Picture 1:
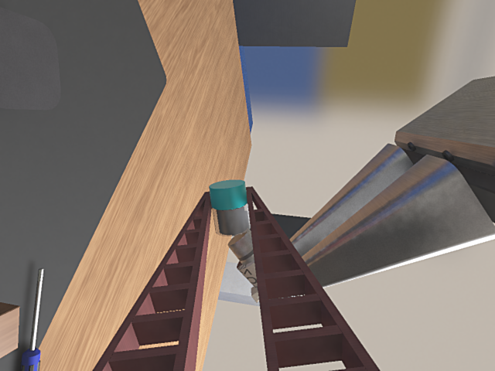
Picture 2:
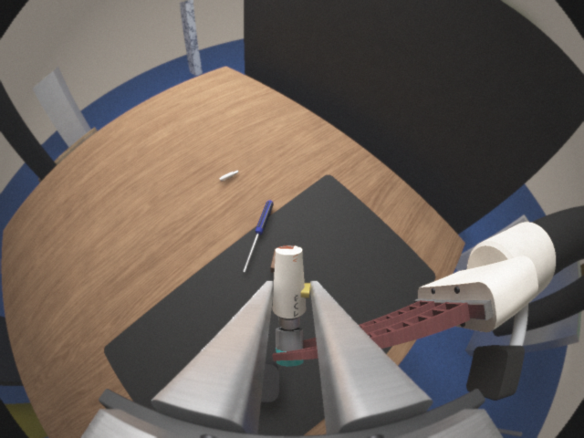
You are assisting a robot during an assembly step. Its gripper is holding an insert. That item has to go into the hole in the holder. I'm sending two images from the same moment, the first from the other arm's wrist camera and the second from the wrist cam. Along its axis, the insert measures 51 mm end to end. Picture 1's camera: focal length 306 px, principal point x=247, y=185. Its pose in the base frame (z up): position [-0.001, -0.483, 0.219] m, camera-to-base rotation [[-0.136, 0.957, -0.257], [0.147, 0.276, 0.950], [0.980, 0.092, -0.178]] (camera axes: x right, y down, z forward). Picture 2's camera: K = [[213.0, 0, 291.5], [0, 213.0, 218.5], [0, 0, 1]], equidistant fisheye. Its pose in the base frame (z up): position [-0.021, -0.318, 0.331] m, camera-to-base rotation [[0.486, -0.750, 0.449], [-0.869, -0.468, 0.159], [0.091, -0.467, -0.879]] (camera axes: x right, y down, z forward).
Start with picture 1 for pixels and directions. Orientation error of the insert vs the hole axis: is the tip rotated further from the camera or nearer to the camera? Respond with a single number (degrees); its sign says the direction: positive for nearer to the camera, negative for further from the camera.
-7.4
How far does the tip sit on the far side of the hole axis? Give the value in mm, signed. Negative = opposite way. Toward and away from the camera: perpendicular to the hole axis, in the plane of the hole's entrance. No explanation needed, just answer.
-0.4
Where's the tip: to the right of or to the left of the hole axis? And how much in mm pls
right, 2.1 mm
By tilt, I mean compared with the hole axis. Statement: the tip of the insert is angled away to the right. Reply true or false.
false
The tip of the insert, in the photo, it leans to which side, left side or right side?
left
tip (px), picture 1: x=238, y=236
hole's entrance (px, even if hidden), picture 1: x=233, y=229
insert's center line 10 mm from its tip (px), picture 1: x=249, y=251
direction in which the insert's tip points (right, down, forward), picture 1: [-0.60, -0.79, -0.13]
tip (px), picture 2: x=289, y=323
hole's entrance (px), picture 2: x=289, y=328
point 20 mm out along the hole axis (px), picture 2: x=288, y=299
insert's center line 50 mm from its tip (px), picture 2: x=288, y=252
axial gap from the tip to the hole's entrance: 4.1 mm
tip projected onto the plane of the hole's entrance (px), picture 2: x=289, y=329
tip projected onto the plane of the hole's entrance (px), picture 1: x=237, y=229
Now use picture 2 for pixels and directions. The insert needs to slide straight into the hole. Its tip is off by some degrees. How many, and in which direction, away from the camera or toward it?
30.7 degrees, away from the camera.
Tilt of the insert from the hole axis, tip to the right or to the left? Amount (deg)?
left, 0.4 deg
